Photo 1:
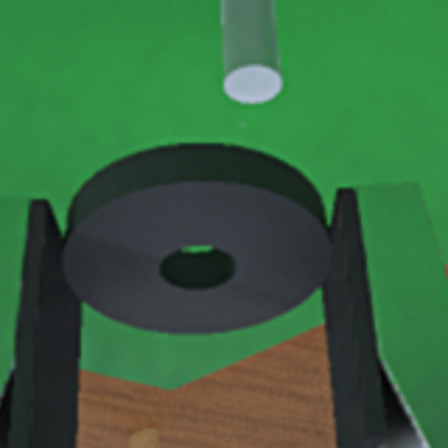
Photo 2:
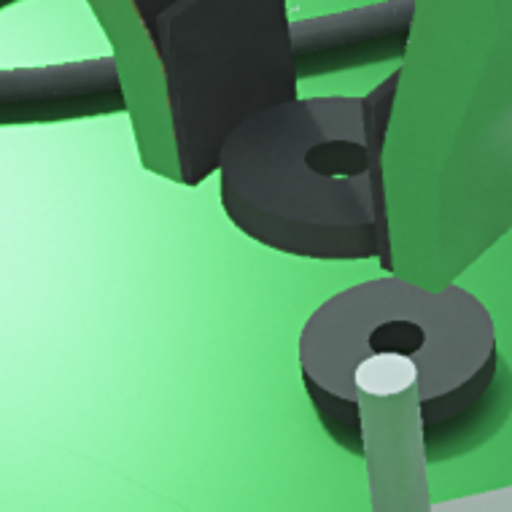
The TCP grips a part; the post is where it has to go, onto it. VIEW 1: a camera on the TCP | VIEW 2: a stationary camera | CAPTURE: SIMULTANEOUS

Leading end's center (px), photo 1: (196, 229)
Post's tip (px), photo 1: (253, 84)
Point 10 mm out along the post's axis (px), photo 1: (256, 137)
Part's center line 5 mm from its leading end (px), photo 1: (197, 261)
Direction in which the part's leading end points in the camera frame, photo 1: [-0.08, -0.73, 0.68]
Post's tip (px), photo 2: (385, 374)
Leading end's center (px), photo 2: (339, 194)
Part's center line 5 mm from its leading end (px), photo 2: (339, 165)
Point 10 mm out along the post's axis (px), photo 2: (379, 323)
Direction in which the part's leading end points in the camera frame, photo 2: [-0.10, 0.83, 0.55]
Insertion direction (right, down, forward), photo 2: [-0.01, 0.77, 0.63]
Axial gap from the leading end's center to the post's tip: 27.6 mm
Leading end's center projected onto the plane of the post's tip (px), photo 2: (356, 336)
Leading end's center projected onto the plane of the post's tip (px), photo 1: (194, 68)
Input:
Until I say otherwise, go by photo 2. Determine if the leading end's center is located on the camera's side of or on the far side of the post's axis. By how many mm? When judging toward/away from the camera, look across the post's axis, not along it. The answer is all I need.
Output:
Far side, 9.2 mm
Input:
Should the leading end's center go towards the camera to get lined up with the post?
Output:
Yes
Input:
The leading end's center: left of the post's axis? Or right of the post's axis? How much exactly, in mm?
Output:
Left, 3.6 mm
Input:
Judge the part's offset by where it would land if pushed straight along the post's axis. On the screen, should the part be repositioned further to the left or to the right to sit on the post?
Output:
It should be repositioned further to the right.
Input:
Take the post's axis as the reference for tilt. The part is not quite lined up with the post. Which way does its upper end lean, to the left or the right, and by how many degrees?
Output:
To the right, 6°
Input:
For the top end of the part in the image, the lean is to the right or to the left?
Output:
right
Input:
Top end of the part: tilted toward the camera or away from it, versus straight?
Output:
Away
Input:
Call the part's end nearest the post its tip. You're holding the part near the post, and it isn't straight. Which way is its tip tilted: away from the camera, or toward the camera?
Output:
toward
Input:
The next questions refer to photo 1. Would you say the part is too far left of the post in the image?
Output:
Yes
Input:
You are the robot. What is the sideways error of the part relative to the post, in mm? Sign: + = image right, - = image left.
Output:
-8.8 mm
